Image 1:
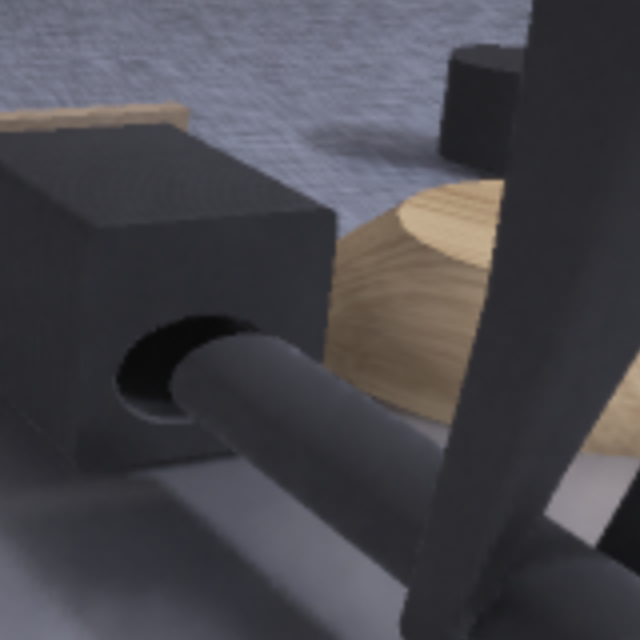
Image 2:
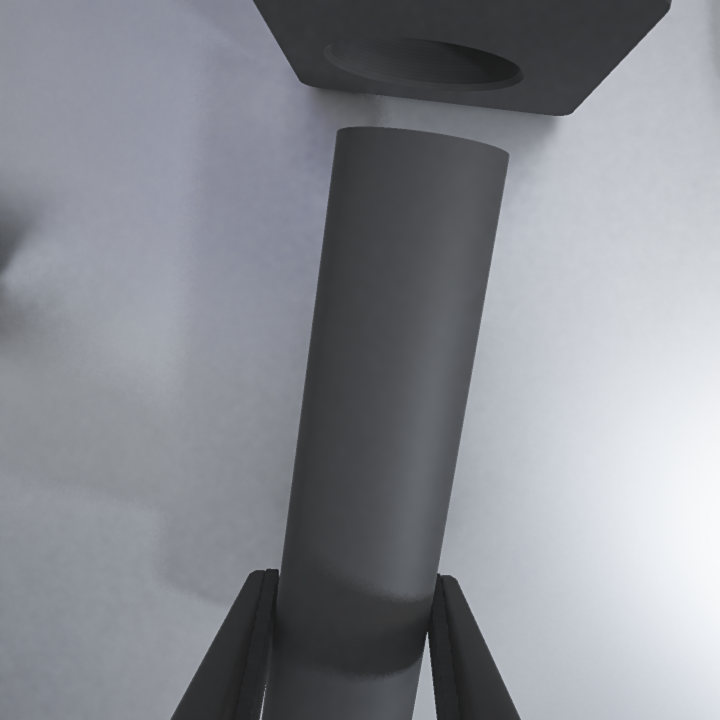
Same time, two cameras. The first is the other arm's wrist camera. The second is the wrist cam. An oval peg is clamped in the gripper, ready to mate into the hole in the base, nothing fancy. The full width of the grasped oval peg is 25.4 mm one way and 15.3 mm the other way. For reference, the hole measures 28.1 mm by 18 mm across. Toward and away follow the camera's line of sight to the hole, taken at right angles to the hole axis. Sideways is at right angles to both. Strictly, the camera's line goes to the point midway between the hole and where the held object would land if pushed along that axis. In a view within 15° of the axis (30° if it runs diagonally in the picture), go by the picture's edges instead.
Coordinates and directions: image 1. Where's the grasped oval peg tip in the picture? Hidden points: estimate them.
(239,378)
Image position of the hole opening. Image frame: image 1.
(194,369)
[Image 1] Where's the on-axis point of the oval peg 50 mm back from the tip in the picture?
(418,509)
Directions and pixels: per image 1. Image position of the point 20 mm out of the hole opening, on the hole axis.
(254,414)
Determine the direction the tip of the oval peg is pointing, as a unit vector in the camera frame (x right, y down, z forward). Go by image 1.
[-0.43, -0.37, 0.83]
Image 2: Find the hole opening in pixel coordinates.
(422,66)
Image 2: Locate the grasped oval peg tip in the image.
(422,144)
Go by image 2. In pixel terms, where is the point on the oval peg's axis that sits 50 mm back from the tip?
(373,470)
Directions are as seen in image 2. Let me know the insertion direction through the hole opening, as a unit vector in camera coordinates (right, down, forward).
[0.14, -0.98, -0.15]
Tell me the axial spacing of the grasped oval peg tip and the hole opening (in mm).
11.4 mm
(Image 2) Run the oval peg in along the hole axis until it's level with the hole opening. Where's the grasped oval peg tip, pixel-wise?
(435,61)
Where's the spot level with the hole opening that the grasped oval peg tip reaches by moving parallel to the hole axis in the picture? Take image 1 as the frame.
(205,353)
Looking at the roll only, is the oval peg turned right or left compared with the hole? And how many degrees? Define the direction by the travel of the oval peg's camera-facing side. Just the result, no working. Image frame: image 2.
Right, 5 degrees
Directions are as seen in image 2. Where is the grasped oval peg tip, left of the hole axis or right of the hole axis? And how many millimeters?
Right, 1.8 mm
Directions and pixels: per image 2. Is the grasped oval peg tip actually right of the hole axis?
Yes
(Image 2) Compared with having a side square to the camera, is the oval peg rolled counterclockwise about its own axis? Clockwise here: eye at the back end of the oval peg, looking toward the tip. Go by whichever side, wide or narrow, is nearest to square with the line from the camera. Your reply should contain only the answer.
No
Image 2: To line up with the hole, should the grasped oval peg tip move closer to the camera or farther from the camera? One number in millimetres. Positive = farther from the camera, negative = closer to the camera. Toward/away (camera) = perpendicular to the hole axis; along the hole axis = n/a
2.6
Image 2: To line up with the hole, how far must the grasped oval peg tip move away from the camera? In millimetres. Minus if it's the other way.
2.6
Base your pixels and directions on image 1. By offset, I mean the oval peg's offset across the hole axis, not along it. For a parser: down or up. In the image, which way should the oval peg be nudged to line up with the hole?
down
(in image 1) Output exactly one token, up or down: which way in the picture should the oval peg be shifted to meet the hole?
down
